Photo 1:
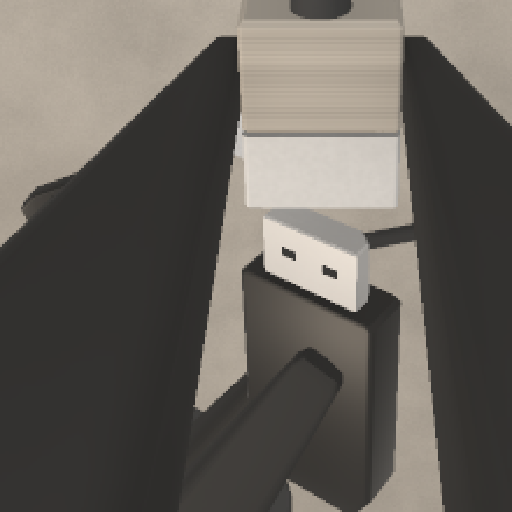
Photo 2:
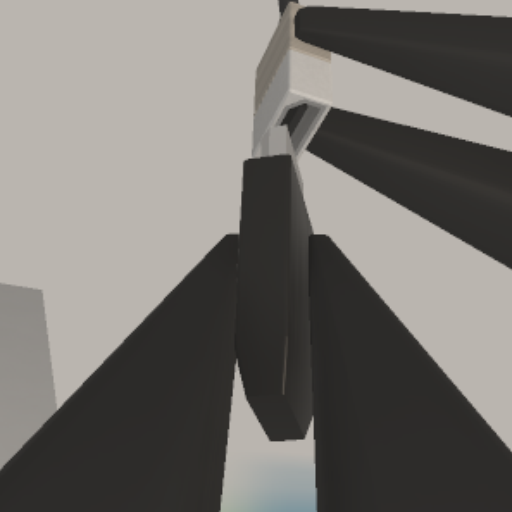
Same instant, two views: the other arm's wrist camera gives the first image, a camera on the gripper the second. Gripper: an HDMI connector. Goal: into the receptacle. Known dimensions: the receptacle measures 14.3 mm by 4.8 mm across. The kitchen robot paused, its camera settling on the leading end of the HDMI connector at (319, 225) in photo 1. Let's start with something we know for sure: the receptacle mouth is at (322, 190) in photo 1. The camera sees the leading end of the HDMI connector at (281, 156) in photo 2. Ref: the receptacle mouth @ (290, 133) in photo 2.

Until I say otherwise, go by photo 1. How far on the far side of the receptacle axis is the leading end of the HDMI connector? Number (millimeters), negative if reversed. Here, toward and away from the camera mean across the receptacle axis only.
2

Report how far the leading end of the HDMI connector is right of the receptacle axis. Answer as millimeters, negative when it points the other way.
0

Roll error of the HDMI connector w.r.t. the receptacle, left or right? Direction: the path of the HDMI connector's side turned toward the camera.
left
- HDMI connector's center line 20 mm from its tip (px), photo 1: (320, 347)
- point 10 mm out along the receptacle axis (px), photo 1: (323, 257)
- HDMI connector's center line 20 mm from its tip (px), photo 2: (280, 255)
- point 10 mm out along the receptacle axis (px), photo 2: (290, 177)
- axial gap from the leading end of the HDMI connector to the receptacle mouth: 7 mm
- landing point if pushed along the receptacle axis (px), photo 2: (282, 128)
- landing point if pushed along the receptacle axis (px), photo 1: (318, 181)
